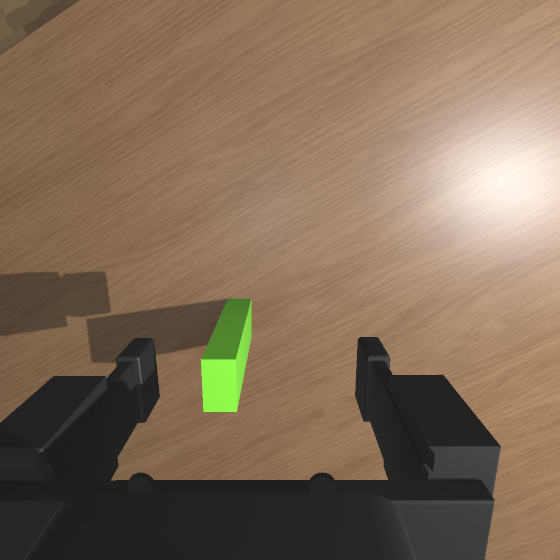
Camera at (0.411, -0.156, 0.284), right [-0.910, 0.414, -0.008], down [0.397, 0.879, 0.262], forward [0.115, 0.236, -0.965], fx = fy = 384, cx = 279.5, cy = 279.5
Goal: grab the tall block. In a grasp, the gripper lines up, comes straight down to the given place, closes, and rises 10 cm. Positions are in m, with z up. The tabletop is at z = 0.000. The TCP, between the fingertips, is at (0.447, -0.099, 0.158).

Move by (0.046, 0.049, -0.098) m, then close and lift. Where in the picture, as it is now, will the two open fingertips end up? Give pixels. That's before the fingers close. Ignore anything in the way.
(179, 384) and (290, 384)

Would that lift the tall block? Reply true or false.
true

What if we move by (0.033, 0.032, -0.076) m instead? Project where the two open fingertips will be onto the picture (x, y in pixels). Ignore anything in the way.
(175, 370) and (299, 370)

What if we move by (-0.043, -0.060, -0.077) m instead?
(222, 165) and (365, 164)

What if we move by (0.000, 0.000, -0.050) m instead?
(190, 318) and (337, 317)

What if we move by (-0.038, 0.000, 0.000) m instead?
(252, 328) and (458, 327)

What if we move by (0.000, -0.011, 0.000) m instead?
(141, 341) and (344, 340)

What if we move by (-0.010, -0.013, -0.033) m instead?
(187, 297) and (353, 297)

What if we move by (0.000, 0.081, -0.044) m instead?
(259, 456) and (398, 456)

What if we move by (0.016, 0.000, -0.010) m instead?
(129, 371) and (312, 370)
